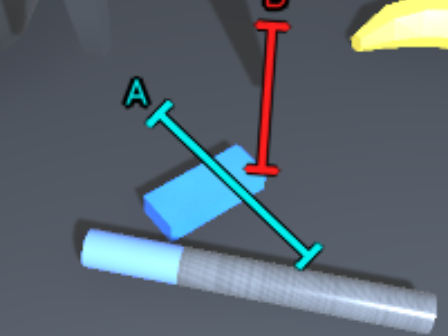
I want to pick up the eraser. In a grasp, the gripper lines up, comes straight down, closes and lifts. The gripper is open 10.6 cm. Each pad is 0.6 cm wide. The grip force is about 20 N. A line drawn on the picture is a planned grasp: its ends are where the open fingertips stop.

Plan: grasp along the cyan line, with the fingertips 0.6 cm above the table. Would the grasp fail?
No
